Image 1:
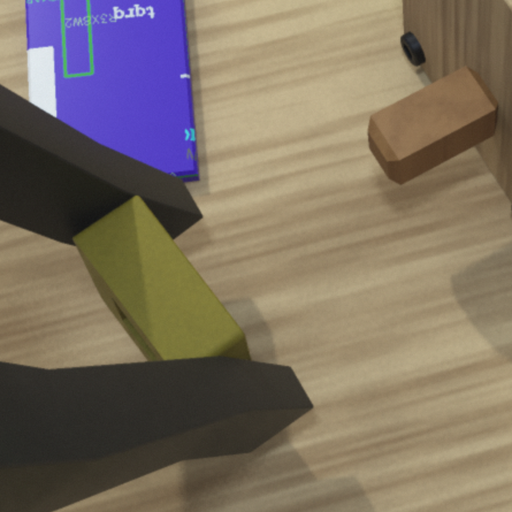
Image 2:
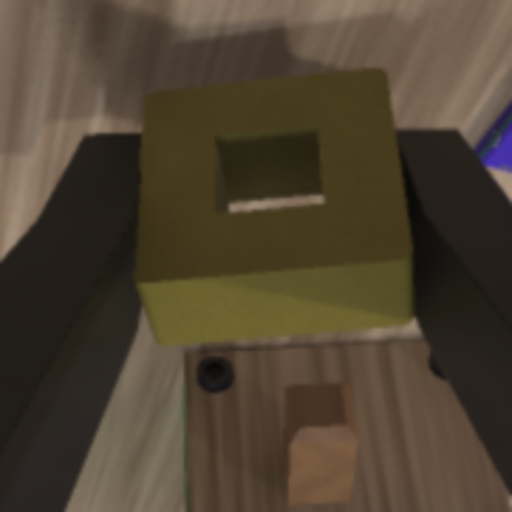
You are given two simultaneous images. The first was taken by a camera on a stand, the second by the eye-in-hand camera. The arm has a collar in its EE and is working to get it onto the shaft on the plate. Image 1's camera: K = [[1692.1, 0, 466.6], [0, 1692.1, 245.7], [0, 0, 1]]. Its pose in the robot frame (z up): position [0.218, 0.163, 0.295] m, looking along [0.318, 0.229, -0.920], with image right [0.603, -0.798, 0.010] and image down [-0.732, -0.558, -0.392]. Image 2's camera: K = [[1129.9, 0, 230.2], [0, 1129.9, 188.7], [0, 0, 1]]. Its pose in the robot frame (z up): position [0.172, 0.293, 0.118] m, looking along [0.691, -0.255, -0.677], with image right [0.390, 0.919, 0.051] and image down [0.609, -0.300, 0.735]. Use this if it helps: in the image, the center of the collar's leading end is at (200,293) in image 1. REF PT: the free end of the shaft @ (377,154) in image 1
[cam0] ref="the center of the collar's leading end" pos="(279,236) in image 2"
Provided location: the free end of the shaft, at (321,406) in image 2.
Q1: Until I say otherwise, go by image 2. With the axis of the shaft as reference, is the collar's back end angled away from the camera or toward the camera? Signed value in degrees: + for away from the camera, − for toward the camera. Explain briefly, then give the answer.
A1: If it were straight, the collar would be seen about 40° from end-on
It's seen about 40° from end-on
Its back end leans 40 - 40 = 0°
=> 0
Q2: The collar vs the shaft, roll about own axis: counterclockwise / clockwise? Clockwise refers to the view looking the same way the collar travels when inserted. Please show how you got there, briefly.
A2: Across its leading end, its midline runs from (158,247) to (402,224)
Matched to the shaft, that would run from (158,252) to (401,220)
So it's rolled about 3° clockwise
=> Clockwise
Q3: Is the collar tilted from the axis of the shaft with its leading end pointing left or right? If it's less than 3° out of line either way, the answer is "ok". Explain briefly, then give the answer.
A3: Leading end at (279,236)
10 mm back along its center line: (269,183)
If it were straight, that would be at (280,182)
The difference has a component of 10.3 px left
At about 8.34 px/mm, that's 10.3 / 8.34 = 1.2 mm
Its back end leans asin(1.2 / 10) = 7° that way, so its leading end points right
=> Right
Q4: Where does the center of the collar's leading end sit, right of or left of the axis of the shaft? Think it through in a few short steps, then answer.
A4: Leading end at (279,236), shaft at (321,406)
Gap along the axis ≈ 38.8 mm
Pushed straight on, it lands at (275,401)
Its miss has a component of 46.3 px left
Scale that way ≈ 6.62 px/mm
Offset = 46.3 / 6.62 = 7.0 mm
=> Left
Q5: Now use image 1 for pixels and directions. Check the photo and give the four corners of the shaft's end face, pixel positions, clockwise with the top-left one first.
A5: (367,130), (387,161), (388,178), (369,148)
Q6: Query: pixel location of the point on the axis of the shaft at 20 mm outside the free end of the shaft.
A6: (277,207)
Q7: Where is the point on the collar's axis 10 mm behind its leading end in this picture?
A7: (151,327)
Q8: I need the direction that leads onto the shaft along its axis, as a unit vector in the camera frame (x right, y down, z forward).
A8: [0.86, -0.47, 0.21]
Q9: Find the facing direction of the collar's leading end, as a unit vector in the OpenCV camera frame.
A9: [0.79, -0.56, 0.25]
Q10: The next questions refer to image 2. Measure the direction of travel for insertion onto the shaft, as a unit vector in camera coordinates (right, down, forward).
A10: [0.02, 0.68, 0.74]
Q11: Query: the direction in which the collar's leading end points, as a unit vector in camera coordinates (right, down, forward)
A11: [0.14, 0.66, 0.74]
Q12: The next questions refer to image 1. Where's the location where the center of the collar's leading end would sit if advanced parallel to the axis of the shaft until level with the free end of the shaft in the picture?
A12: (397,188)
